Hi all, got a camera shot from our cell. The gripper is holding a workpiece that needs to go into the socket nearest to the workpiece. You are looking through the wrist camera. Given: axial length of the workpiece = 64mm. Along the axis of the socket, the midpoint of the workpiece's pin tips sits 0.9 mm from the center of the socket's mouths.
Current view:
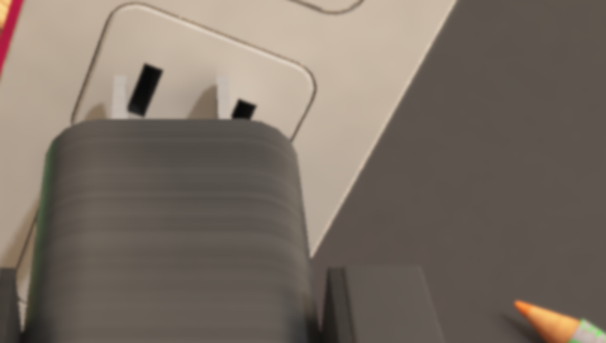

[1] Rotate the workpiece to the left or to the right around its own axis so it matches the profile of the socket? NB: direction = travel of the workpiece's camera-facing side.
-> right
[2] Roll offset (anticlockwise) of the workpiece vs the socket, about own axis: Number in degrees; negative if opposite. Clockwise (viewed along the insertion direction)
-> 20
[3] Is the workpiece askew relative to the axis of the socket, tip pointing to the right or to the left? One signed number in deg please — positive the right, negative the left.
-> -5
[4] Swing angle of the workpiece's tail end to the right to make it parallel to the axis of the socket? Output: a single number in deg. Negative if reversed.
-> -5
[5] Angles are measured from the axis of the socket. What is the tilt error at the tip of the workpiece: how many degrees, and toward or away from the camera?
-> 3° toward the camera
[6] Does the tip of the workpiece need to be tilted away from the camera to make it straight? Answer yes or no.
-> yes
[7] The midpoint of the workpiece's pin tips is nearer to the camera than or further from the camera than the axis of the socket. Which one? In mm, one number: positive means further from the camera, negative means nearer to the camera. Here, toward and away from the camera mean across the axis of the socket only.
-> -2
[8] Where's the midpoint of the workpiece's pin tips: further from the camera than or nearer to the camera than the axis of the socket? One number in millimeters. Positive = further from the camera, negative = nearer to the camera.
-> -2
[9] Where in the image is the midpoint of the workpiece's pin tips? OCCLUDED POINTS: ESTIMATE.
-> (171, 95)
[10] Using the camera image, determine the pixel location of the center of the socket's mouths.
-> (190, 108)
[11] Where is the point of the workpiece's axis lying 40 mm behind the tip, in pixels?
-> (171, 307)
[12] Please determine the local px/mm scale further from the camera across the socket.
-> 6.9
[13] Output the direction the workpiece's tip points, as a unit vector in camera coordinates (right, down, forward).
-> [0.00, -0.69, 0.73]
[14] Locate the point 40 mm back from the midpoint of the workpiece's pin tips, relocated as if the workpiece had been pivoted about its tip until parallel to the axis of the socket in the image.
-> (136, 288)
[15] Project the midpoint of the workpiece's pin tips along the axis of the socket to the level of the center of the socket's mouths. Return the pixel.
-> (172, 92)
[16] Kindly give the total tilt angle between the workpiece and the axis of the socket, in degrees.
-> 6 degrees
